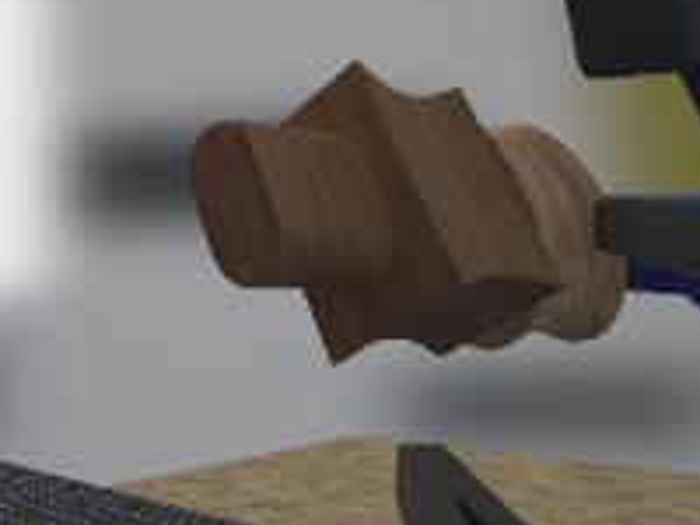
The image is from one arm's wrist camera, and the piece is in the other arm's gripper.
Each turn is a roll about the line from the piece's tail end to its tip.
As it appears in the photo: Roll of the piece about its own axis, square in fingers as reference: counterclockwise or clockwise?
counterclockwise
